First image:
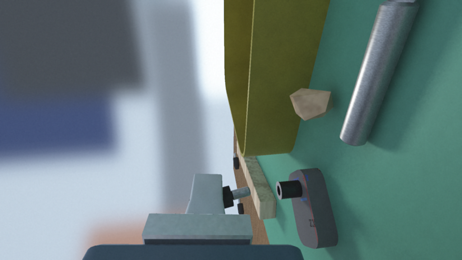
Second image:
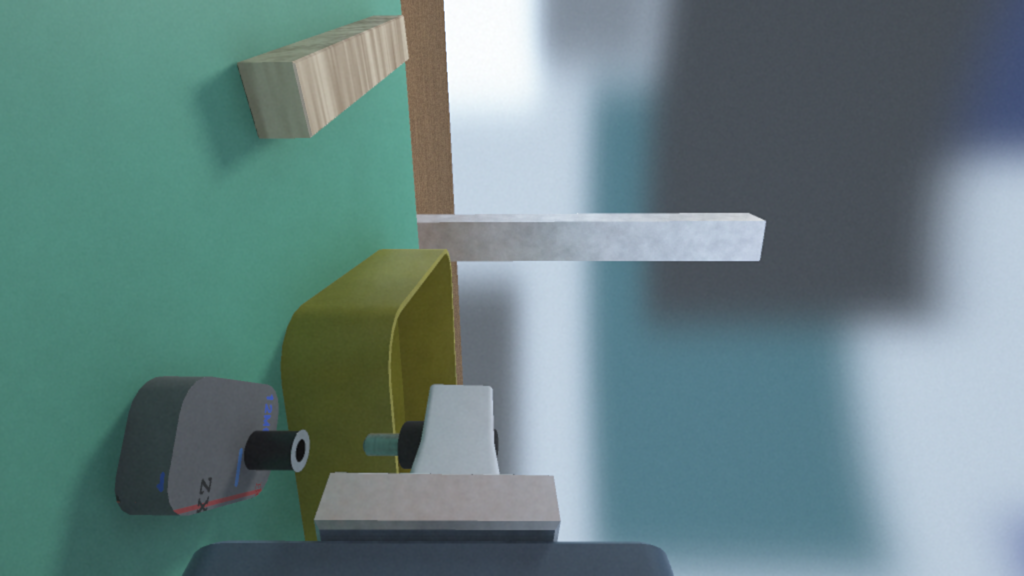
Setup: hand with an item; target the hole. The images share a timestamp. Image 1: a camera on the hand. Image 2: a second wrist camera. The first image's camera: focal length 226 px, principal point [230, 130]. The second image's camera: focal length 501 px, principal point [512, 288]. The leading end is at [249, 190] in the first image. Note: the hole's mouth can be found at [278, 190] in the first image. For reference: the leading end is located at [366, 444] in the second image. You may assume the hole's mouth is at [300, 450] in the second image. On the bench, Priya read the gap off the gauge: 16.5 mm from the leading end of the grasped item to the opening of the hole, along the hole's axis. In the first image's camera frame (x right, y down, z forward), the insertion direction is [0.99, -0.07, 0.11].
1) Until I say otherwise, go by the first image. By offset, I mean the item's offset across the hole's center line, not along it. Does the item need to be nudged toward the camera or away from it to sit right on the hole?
Toward it

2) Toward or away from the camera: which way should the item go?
Toward the camera

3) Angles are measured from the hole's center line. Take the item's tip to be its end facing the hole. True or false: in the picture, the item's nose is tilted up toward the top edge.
True
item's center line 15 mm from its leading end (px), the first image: [224, 197]
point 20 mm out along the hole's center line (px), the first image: [244, 194]
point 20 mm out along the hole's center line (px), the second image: [377, 451]
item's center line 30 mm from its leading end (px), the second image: [478, 445]
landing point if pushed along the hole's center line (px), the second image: [304, 444]
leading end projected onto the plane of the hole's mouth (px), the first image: [277, 187]

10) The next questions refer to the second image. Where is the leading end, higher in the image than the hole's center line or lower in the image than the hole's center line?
higher

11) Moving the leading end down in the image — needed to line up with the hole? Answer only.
yes
